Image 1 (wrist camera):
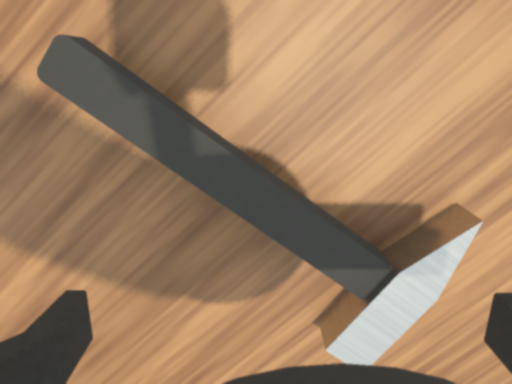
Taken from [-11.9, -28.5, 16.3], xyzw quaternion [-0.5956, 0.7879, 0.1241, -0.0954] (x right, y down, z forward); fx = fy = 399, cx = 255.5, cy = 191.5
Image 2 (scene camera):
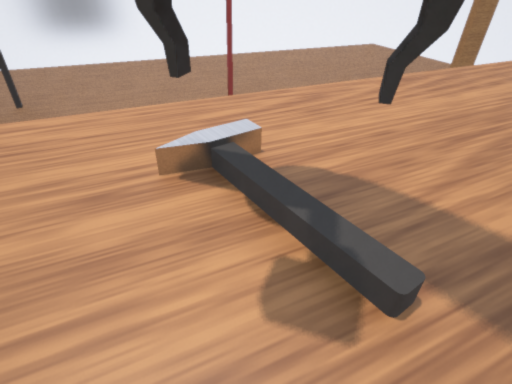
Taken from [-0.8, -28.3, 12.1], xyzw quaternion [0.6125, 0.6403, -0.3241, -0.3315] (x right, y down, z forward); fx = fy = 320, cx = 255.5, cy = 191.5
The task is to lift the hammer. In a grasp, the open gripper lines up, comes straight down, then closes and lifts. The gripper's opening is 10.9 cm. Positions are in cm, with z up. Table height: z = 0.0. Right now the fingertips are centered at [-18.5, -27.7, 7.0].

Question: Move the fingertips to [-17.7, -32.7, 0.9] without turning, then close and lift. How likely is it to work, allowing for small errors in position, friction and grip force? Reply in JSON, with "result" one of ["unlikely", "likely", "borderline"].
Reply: {"result": "unlikely"}

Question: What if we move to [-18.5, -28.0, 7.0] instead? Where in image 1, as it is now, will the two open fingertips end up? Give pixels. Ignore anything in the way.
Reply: [102, 312] and [501, 314]

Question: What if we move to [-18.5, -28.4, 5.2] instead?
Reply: [134, 275] and [479, 277]

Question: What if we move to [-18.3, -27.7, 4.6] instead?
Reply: [116, 267] and [447, 269]
